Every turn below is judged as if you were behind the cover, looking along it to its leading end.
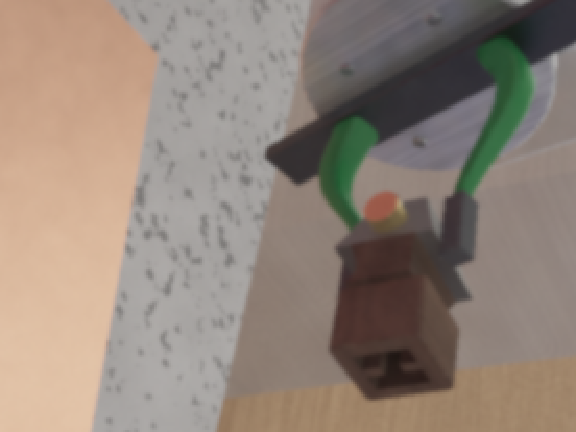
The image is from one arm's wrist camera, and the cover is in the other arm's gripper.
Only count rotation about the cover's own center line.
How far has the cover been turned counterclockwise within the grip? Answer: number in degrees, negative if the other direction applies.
15.7
